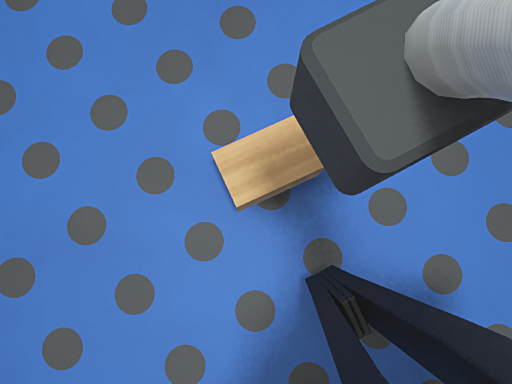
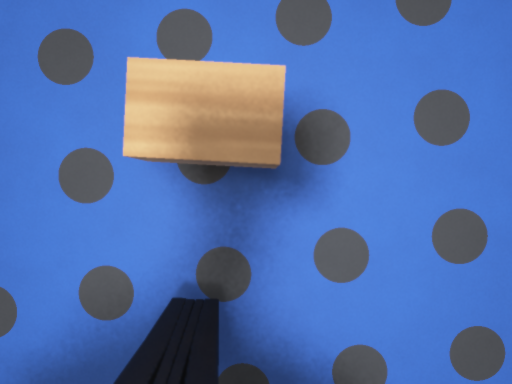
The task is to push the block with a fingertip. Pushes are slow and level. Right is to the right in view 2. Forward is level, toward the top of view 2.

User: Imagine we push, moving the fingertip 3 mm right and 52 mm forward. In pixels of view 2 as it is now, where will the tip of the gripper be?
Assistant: [206, 143]

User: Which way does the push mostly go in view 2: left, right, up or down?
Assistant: up

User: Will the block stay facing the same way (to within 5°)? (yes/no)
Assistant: yes

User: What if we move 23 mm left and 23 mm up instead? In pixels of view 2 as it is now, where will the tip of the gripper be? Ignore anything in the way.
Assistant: [75, 360]

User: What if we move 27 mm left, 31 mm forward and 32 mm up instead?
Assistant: [30, 231]
